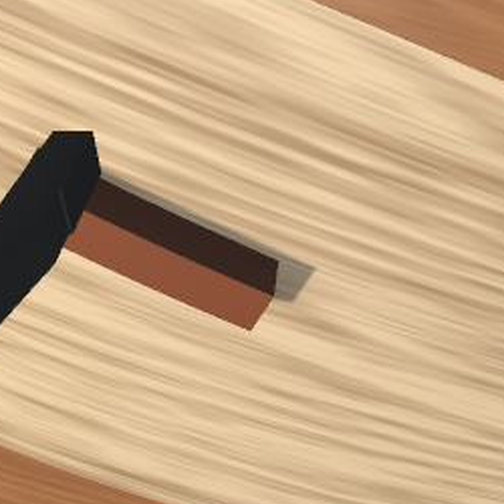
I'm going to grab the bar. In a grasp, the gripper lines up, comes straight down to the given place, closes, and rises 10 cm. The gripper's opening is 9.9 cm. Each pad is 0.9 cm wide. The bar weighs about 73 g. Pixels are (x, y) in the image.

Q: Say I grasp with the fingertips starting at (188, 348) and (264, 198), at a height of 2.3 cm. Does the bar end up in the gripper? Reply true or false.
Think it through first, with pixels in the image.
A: Way in: clear.
The fingers overlap it by 0.3 cm from their tips.
Width at the pads: 2.4 cm
Once gripped, the pads press on it head-on.
Weight: about 73 g
Center of mass: (143, 241), 3.9 cm horizontally from the middle of where it's gripped
The pads can hold that.
Answer: true
